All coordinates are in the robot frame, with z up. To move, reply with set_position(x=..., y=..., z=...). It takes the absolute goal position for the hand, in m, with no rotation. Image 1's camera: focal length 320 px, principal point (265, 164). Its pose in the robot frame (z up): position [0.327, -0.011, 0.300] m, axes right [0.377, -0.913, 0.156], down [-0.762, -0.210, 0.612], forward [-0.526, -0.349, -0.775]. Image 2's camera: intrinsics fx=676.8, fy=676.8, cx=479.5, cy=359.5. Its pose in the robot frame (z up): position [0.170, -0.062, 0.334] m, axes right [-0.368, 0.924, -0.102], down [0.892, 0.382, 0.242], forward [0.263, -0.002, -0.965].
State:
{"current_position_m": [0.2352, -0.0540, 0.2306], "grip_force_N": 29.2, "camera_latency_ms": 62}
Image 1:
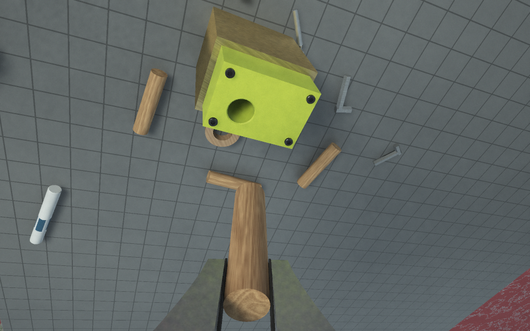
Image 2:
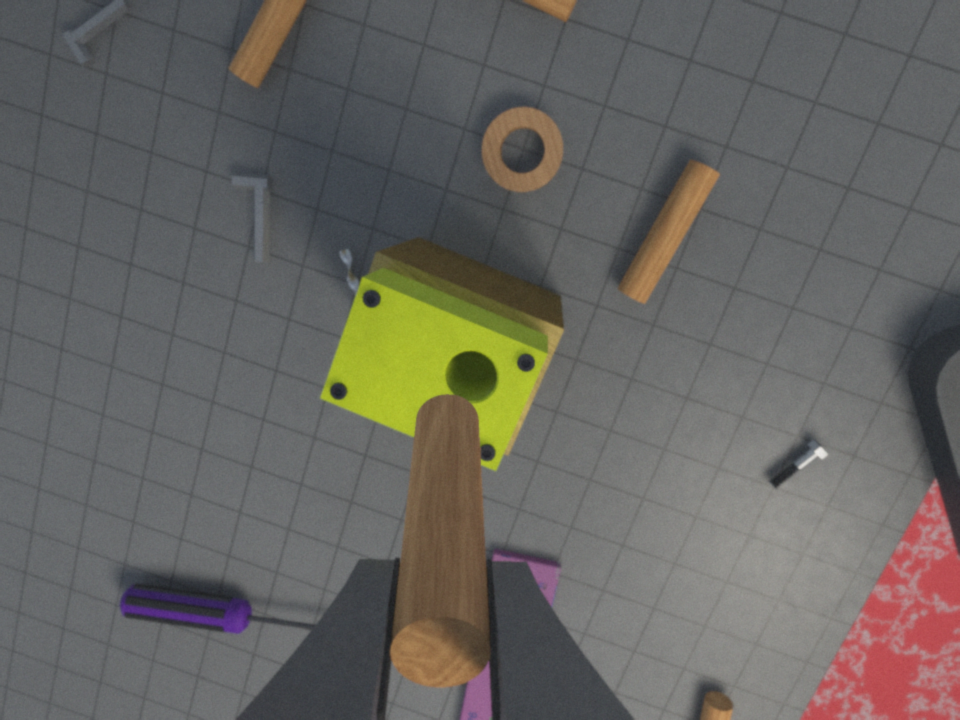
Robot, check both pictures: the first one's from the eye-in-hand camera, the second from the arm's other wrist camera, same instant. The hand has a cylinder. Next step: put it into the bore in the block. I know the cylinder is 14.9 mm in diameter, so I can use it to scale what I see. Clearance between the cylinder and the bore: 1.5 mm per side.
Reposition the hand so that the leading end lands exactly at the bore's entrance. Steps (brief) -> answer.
Now at [0.2352, -0.0540, 0.2306]
Move by [0.0089, 0.0007, -0.0707]
x: 0.2352 + 0.0089 = 0.2441
y: -0.0540 + 0.0007 = -0.0533
z: 0.2306 - 0.0707 = 0.1599
=> set_position(x=0.2441, y=-0.0533, z=0.1599)
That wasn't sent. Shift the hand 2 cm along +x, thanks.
set_position(x=0.2552, y=-0.0540, z=0.2306)
